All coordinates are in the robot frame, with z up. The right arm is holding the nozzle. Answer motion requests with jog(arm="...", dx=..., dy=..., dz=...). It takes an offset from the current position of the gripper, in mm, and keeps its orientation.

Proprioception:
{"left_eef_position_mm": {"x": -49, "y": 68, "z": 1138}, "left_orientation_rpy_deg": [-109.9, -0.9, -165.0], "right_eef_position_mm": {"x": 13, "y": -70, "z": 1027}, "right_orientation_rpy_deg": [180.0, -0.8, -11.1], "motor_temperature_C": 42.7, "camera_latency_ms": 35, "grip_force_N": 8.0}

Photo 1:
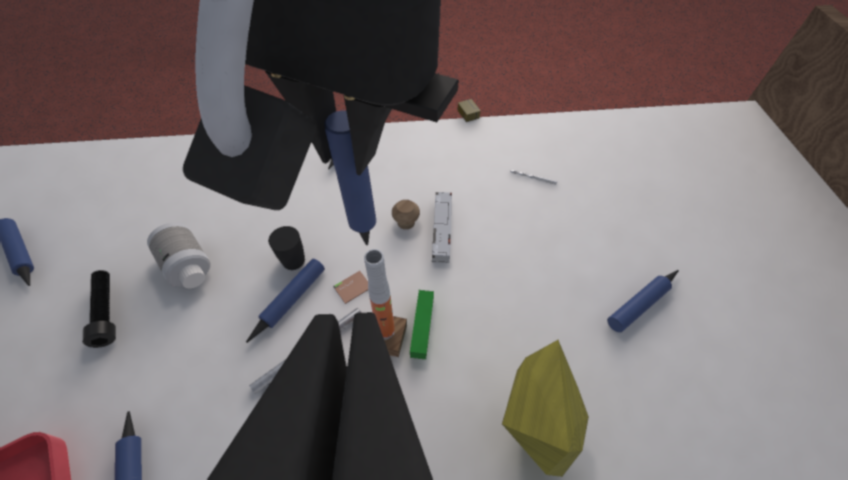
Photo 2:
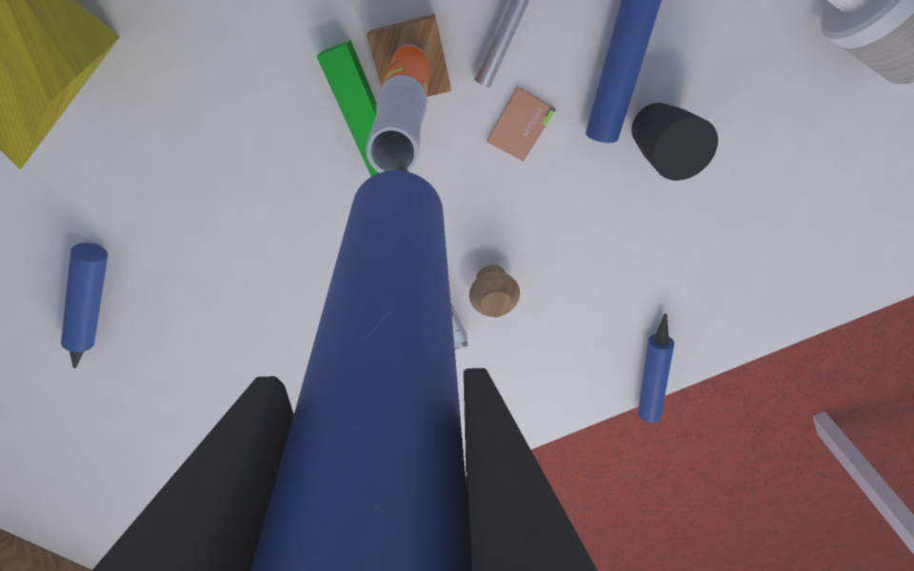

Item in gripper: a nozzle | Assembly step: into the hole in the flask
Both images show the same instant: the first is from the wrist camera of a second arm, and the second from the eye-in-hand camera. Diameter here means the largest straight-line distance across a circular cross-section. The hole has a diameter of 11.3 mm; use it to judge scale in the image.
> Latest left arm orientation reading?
[-109.9, -0.9, -165.0]
